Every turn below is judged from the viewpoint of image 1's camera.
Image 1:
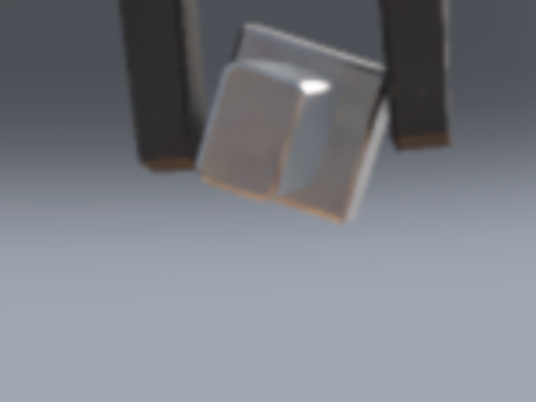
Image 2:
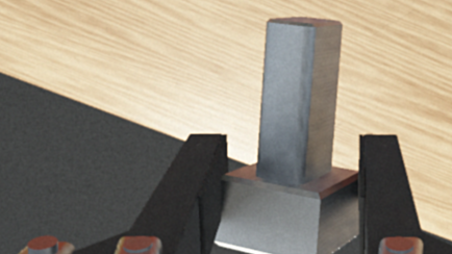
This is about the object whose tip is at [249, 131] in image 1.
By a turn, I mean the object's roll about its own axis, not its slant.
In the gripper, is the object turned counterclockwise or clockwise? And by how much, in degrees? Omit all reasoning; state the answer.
Clockwise, 23 deg
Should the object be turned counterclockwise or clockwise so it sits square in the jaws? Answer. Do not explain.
Counterclockwise
